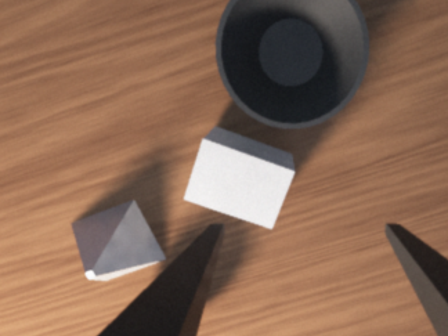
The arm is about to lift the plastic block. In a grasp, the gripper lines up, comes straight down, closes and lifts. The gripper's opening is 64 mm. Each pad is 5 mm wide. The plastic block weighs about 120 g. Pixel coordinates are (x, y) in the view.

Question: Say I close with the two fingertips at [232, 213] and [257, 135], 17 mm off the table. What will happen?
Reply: It's held firmly, and lifts cleanly.
